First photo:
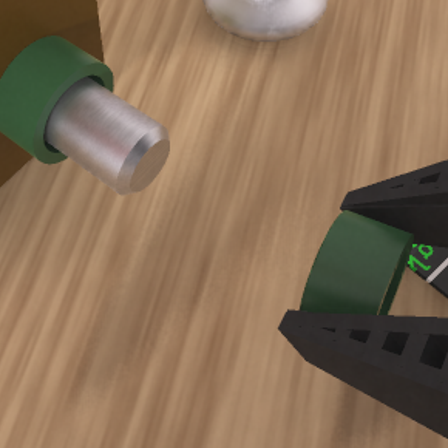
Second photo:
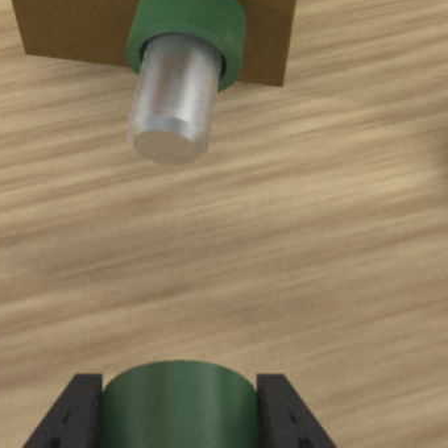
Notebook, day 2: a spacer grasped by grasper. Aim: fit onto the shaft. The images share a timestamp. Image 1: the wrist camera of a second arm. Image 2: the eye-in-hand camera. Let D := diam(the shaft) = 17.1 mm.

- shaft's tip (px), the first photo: (150, 166)
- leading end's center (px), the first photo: (323, 269)
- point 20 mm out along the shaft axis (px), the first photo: (229, 220)
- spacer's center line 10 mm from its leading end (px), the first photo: (372, 289)
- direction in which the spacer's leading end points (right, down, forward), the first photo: [-0.82, -0.31, 0.49]
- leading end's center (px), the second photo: (179, 396)
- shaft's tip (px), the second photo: (165, 148)
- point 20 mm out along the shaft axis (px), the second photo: (145, 249)
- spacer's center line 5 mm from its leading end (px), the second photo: (179, 430)
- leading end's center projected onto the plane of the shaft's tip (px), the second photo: (208, 186)
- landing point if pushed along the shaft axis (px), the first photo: (177, 170)

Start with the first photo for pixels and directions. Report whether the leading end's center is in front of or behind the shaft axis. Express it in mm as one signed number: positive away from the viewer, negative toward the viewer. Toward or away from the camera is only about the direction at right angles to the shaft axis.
15.2

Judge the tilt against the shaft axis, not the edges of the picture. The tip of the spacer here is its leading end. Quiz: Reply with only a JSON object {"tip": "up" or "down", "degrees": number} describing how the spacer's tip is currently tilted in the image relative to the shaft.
{"tip": "down", "degrees": 12}

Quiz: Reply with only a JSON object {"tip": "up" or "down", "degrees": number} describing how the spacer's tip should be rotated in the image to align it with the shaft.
{"tip": "up", "degrees": 12}
